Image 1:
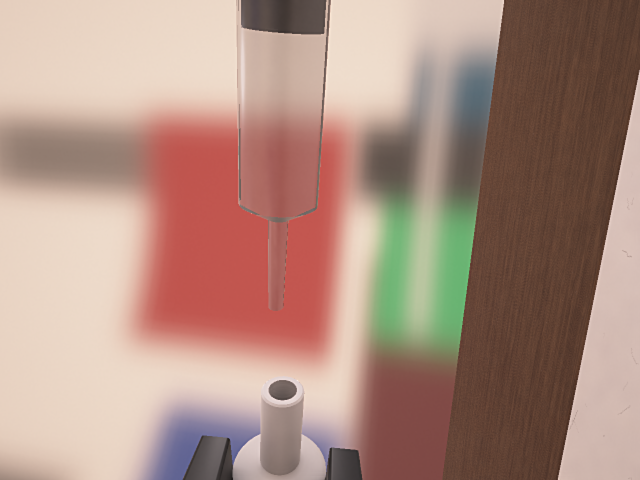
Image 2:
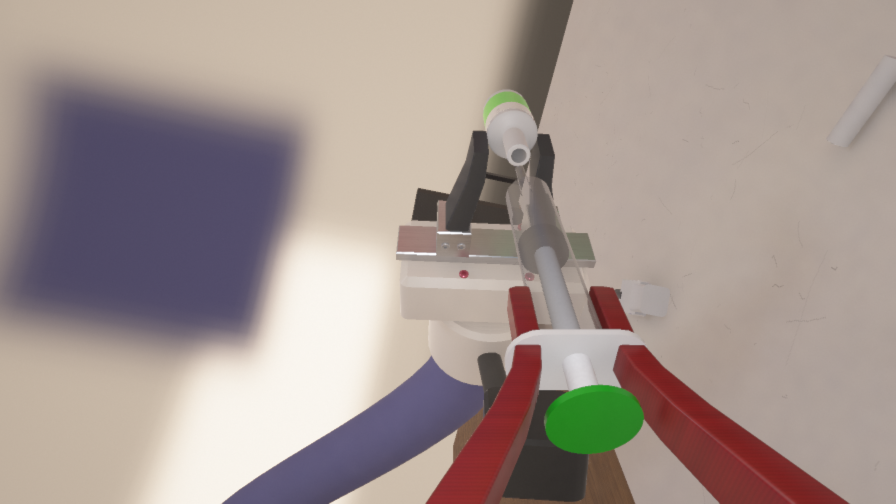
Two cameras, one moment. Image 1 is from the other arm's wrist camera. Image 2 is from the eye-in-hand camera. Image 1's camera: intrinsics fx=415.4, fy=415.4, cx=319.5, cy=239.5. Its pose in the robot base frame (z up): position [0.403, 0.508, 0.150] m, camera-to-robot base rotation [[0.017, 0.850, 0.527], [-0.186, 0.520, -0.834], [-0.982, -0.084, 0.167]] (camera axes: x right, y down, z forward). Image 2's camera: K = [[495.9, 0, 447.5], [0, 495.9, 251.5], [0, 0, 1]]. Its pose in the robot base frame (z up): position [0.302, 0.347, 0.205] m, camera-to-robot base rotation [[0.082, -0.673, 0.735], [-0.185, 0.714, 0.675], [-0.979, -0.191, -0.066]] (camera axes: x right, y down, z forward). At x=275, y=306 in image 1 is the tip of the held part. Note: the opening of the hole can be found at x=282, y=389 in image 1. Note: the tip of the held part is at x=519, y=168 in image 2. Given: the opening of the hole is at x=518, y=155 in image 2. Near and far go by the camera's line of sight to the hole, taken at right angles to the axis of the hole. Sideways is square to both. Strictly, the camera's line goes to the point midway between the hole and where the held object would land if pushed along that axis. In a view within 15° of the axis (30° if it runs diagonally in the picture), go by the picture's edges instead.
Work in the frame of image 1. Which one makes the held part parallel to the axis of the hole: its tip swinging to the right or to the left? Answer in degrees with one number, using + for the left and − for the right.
0.0

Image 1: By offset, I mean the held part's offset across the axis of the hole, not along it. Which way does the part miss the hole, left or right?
left

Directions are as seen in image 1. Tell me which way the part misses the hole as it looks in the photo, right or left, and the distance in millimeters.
Left, 2.1 millimeters

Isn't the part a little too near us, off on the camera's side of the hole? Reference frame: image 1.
No

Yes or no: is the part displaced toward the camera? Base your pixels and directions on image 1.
No

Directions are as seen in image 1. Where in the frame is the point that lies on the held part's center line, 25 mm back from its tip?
x=278, y=191

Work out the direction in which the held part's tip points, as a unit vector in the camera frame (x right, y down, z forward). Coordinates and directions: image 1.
[-0.06, 0.92, 0.39]

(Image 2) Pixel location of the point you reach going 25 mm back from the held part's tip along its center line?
x=528, y=199

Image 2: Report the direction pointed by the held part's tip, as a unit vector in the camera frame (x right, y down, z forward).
[0.00, -0.55, 0.83]

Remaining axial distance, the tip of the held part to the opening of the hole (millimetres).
19.5 mm

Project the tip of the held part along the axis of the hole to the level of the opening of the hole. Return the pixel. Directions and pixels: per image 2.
x=513, y=149

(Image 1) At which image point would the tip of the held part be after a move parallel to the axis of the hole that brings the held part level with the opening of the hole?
x=273, y=380

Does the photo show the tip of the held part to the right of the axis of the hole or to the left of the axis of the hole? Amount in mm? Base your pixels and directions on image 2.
1.2 mm left
